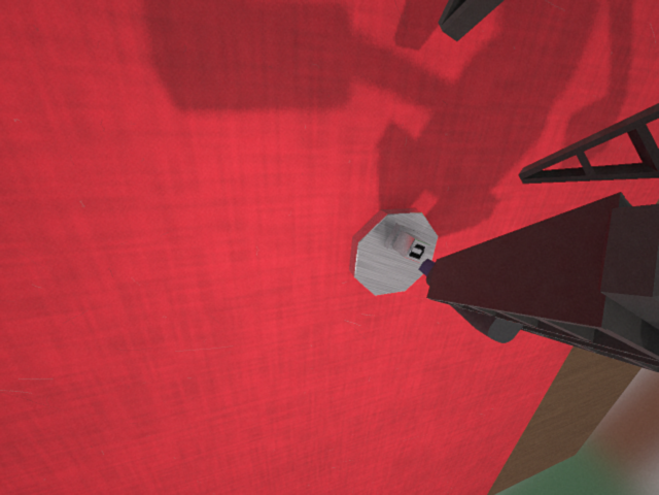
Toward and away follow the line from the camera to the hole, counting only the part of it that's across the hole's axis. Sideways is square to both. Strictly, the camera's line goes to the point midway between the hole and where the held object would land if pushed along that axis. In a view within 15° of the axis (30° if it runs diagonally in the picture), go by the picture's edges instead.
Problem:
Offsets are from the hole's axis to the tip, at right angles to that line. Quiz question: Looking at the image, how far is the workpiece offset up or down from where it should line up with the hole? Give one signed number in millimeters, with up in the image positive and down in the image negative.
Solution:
-3.0 mm
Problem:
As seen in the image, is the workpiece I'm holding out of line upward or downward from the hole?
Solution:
downward
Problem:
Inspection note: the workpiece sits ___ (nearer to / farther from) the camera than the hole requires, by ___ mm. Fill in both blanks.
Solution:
Farther from, 2.4 mm
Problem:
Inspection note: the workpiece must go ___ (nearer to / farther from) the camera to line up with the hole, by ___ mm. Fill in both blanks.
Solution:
Nearer to, 2.4 mm
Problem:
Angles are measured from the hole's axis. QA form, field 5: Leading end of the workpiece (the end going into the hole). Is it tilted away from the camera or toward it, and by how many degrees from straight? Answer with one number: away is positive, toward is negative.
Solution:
12°
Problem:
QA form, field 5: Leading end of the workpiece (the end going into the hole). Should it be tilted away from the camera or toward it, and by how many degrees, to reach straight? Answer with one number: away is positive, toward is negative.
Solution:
-12°
